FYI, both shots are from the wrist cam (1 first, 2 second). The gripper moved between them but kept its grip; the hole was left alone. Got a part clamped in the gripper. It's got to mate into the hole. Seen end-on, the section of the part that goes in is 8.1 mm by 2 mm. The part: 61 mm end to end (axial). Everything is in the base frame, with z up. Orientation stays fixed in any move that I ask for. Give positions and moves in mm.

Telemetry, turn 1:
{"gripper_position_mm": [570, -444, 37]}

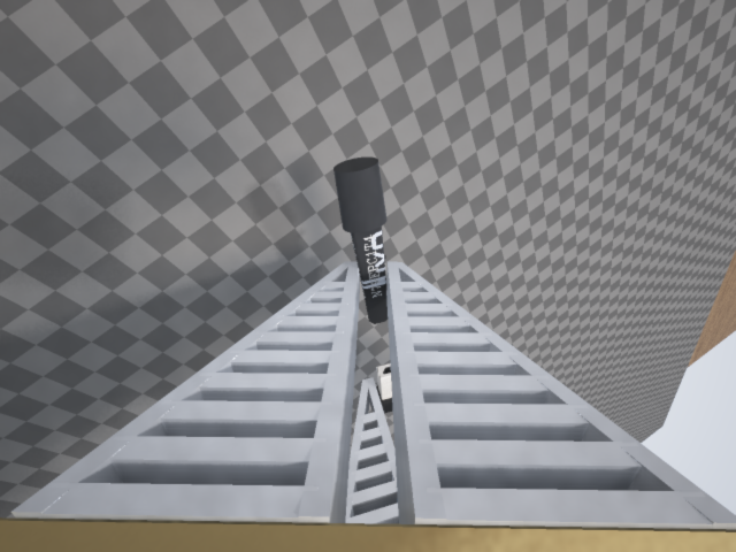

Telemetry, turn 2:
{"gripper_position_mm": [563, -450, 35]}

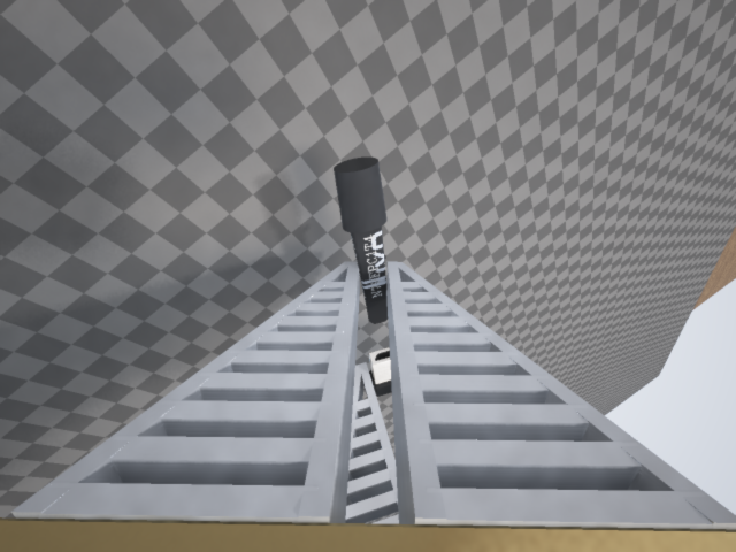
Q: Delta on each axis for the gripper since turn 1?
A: [-7, -6, -2]
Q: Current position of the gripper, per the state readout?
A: [563, -450, 35]
